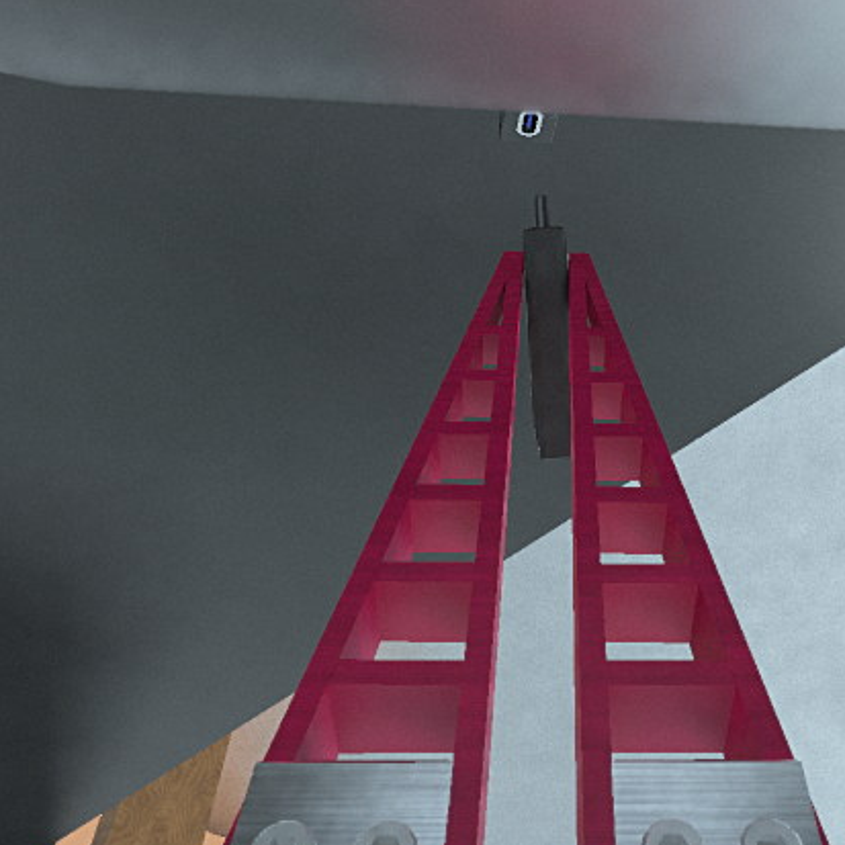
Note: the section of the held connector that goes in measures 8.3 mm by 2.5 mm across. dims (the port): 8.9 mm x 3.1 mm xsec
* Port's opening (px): (529, 123)
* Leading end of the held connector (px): (541, 200)
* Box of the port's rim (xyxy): [521, 112, 538, 133]
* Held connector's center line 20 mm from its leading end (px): (547, 301)
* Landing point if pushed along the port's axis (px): (541, 94)
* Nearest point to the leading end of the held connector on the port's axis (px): (528, 224)
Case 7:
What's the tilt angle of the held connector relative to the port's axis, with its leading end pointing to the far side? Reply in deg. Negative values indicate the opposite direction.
-9
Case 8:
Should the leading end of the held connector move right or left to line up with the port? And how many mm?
2.5 mm left
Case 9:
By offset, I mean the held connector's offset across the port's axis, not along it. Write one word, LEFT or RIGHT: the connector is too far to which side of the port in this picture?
RIGHT
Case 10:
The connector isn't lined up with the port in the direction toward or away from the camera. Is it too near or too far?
Too near
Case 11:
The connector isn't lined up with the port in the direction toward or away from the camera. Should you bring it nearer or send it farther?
Farther
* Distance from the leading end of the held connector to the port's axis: 12.0 mm
